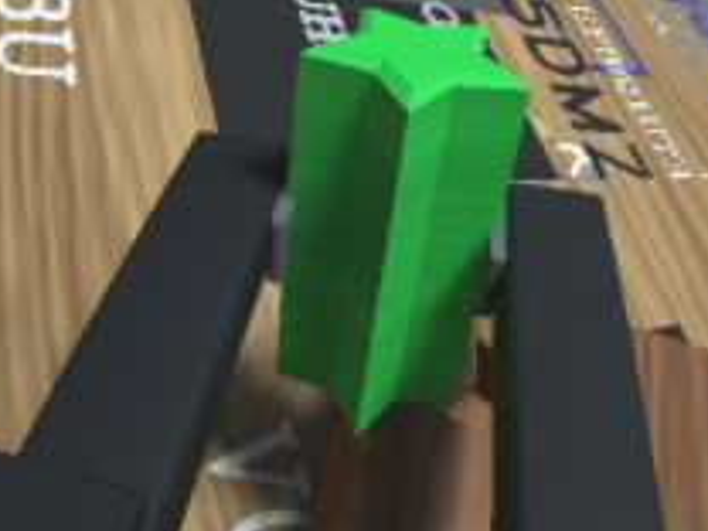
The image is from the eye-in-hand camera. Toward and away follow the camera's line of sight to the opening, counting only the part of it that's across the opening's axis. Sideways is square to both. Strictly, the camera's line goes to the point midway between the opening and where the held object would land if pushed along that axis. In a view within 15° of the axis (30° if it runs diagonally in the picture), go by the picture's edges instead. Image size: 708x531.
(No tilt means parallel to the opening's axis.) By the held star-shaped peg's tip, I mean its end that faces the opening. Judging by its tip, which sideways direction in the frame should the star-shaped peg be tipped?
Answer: Left
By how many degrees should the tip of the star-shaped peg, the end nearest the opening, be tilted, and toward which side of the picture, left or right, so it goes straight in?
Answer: 15° to the left
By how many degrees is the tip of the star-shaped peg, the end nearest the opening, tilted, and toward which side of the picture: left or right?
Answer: 15° to the right
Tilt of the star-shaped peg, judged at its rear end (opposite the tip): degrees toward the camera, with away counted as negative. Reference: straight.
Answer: -6°
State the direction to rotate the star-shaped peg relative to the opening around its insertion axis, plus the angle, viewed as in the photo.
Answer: clockwise, 3°
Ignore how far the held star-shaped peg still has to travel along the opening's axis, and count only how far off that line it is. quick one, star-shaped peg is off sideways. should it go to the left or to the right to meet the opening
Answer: to the right
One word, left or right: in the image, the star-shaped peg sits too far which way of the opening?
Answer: left
